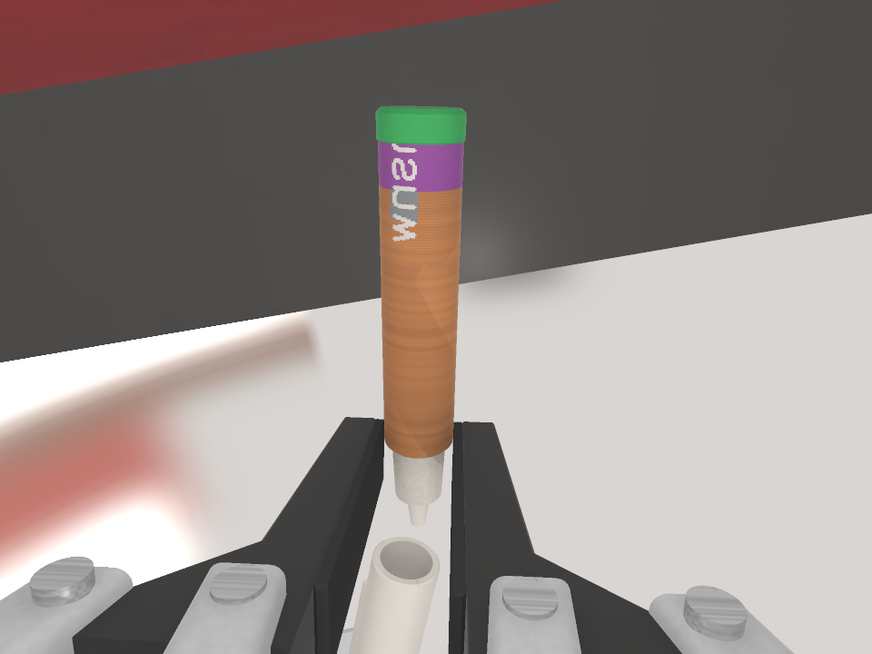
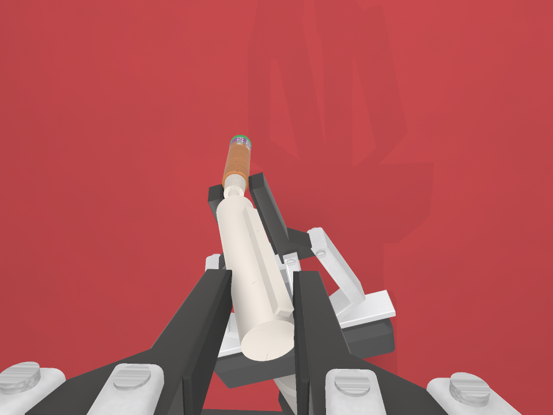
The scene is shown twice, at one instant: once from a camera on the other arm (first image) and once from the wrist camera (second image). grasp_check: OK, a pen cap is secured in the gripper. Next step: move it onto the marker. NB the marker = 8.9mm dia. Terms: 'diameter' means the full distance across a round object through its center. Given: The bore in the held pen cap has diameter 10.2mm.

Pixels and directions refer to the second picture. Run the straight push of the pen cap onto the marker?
Not yet. Swing the pen cap's back end 11° to the left, pivoting on its leading end. Shift the pen cap 1 mm to the left and 3 mm away from the viewer. Then guide it straight on.
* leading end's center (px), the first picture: [406, 559]
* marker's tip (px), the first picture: [418, 521]
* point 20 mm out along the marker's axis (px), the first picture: [417, 602]
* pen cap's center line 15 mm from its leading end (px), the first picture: [392, 620]
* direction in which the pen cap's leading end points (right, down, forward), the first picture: [0.20, -0.93, -0.30]
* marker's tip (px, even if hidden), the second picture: [232, 202]
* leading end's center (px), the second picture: [235, 211]
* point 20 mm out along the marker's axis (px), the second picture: [228, 230]
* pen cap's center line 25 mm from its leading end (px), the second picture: [246, 254]
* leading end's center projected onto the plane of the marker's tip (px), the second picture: [236, 196]
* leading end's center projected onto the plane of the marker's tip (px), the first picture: [406, 513]
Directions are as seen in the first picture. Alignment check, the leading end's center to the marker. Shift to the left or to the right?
right
